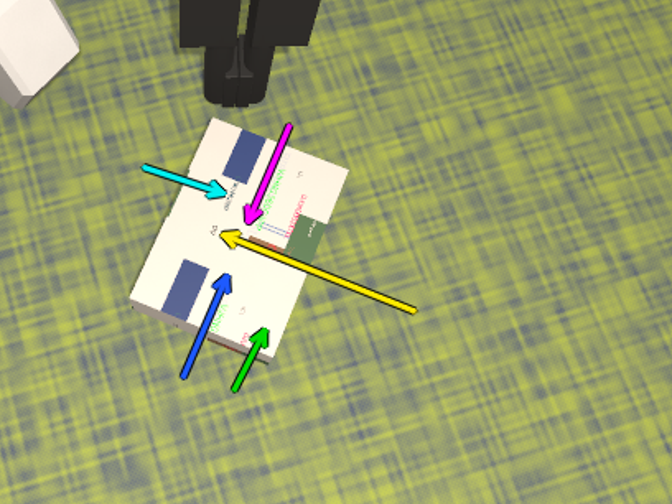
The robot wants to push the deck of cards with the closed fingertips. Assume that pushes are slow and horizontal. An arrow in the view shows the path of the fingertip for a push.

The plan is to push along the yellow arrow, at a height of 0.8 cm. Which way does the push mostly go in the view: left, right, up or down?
left

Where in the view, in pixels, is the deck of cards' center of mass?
(239, 240)

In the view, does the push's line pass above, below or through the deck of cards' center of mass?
Through it

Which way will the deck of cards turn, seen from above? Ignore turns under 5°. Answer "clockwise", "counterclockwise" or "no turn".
no turn
